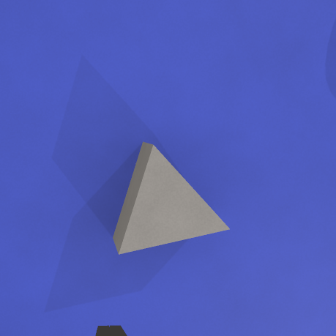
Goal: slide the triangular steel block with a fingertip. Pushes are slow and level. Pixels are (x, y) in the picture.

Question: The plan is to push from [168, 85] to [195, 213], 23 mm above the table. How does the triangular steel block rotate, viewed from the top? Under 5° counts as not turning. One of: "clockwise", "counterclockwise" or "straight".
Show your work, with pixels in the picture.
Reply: In the picture, it goes mostly down.
The center of mass is at [160, 204]. Projected to the push's height, it's at [165, 208].
The push's line passes right of the center of mass.
Pushing down, right of the center of mass, turns it clockwise.
Answer: clockwise
